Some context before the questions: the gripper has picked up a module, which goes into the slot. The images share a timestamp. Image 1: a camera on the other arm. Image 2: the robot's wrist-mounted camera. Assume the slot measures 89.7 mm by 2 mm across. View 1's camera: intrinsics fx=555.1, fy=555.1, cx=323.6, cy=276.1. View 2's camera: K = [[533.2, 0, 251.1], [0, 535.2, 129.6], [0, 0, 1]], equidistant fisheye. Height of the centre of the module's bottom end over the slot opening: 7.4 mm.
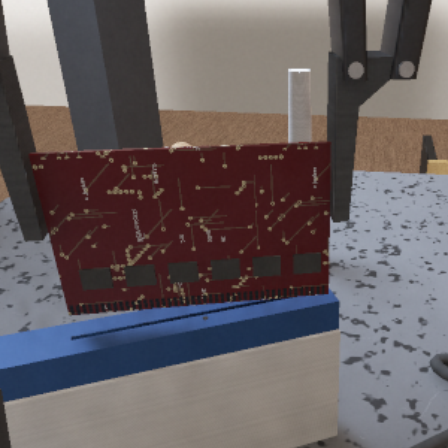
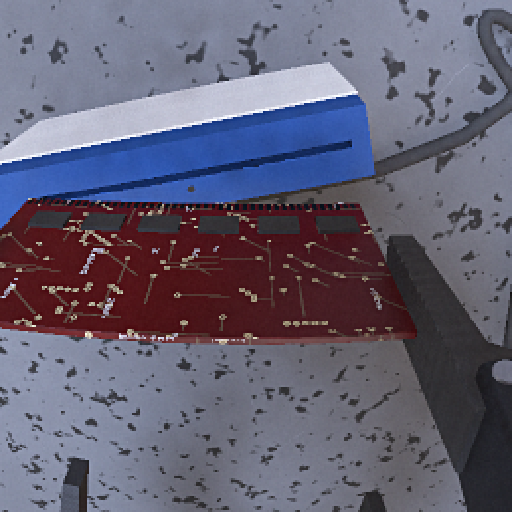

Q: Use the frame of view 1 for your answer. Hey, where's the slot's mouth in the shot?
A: (203, 313)
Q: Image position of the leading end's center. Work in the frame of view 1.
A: (203, 303)
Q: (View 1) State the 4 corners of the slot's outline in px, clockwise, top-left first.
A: (77, 335), (311, 290), (313, 293), (77, 338)
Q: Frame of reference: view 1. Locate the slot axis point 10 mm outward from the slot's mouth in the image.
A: (200, 289)
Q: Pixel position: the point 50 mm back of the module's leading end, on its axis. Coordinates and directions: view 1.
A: (188, 165)
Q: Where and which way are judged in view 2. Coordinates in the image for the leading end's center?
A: (188, 205)
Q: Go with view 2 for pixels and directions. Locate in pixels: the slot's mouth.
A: (187, 175)
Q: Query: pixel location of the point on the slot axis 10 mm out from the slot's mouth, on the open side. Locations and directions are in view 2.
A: (183, 189)
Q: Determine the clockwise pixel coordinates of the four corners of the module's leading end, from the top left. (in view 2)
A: (36, 198), (350, 203), (350, 208), (37, 203)
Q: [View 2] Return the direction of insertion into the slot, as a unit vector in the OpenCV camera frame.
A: [-0.01, -0.28, 0.96]
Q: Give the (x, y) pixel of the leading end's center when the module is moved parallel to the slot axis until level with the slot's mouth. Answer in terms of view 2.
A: (191, 194)
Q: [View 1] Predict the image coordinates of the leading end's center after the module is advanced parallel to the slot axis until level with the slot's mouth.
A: (205, 321)
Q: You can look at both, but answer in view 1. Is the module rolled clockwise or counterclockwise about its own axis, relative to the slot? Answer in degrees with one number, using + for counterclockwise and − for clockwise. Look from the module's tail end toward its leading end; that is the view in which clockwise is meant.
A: -12
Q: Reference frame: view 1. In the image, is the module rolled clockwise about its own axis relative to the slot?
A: yes
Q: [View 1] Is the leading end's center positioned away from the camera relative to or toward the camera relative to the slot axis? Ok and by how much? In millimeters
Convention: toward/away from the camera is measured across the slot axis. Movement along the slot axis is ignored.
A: toward, 5.8 mm
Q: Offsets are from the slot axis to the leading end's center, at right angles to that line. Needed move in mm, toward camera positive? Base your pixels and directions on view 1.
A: -5.8 mm
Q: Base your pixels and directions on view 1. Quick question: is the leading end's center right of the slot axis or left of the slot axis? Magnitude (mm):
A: right, 0.5 mm
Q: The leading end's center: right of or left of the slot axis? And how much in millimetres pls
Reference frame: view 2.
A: right, 2.4 mm
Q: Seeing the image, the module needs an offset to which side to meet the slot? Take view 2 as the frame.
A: The left
